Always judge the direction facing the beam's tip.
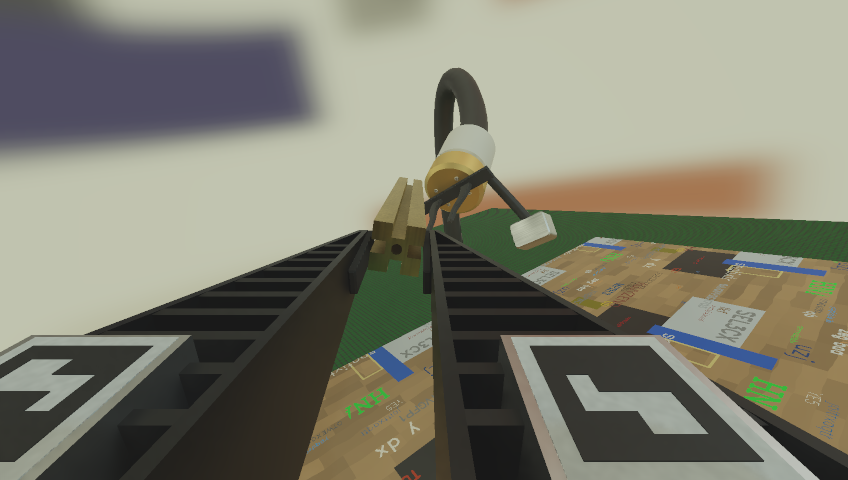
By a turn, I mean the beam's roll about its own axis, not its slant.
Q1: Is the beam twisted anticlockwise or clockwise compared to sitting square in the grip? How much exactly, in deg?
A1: Anticlockwise, 9 deg
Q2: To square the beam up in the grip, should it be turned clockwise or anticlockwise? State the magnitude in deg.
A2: Clockwise, 9 deg
